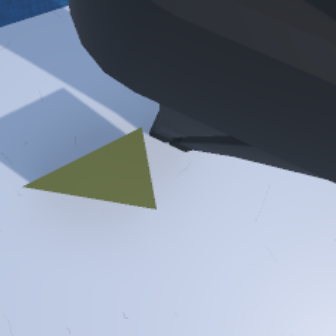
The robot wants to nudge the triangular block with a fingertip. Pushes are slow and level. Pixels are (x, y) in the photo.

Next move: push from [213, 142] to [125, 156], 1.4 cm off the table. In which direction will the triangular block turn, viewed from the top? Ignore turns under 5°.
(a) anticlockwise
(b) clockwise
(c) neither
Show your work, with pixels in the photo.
In the photo, it goes mostly left.
The center of mass is at [104, 174].
The push's line passes above the center of mass.
Pushing left, above the center of mass, turns it counterclockwise.
Answer: a
